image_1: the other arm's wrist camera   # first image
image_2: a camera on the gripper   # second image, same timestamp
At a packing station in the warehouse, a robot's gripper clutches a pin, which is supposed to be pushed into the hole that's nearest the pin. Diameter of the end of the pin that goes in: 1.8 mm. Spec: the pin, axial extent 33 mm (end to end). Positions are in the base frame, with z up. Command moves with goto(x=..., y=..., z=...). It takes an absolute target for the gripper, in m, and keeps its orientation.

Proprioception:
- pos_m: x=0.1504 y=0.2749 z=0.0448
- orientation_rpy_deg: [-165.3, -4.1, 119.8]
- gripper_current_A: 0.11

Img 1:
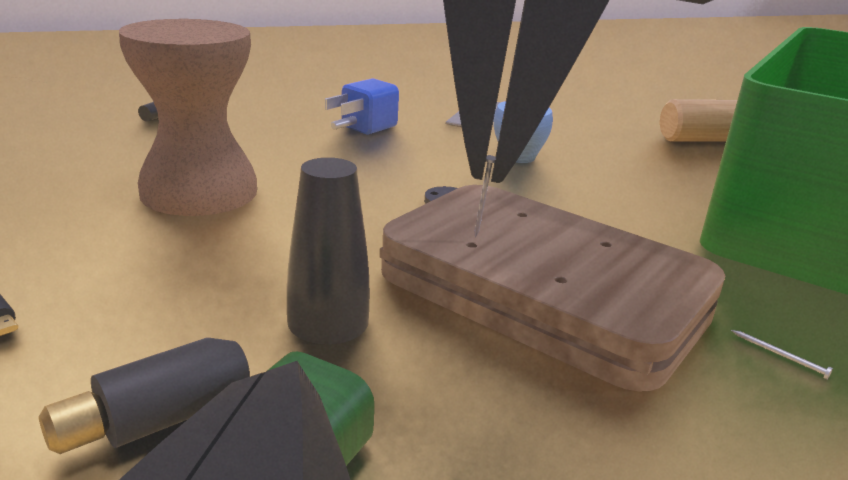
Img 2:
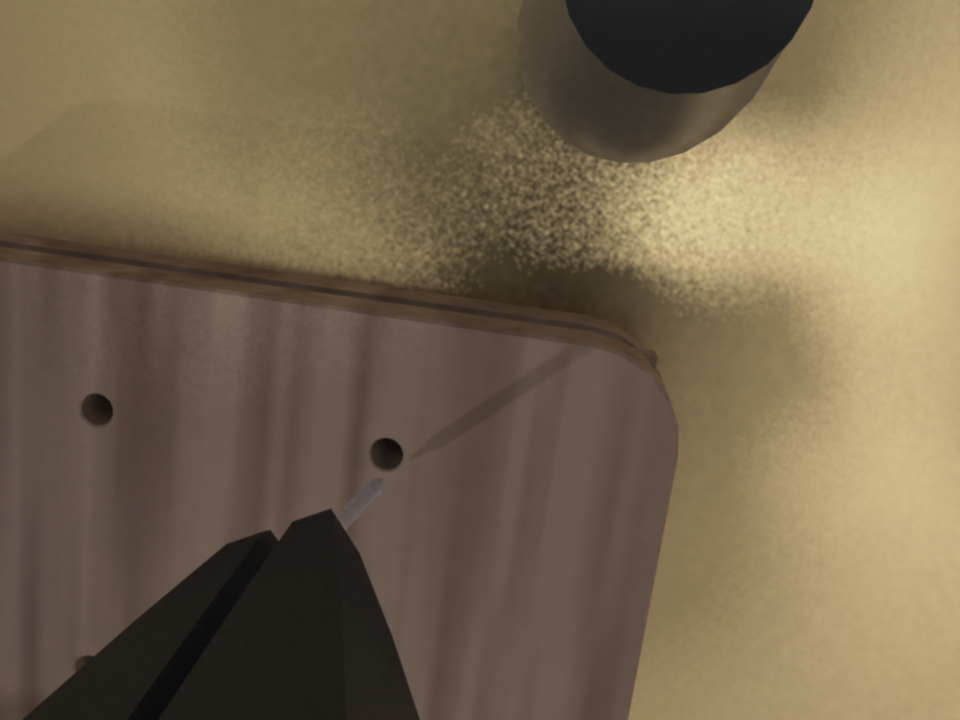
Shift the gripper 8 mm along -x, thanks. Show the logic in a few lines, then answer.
Now at x=0.1504 y=0.2749 z=0.0448
Move by x=-0.0080 y=0.0000 z=0.0000
x: 0.1504 - 0.0080 = 0.1424
y: 0.2749 + 0.0000 = 0.2749
z: 0.0448 + 0.0000 = 0.0448
Answer: goto(x=0.1424, y=0.2749, z=0.0448)

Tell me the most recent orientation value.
[-165.3, -4.1, 119.8]

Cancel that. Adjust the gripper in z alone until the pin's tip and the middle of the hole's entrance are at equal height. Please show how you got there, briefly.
Now at x=0.1504 y=0.2749 z=0.0448
Move by x=0.0000 y=0.0000 z=-0.0021
x: 0.1504 + 0.0000 = 0.1504
y: 0.2749 + 0.0000 = 0.2749
z: 0.0448 - 0.0021 = 0.0427
Answer: goto(x=0.1504, y=0.2749, z=0.0427)
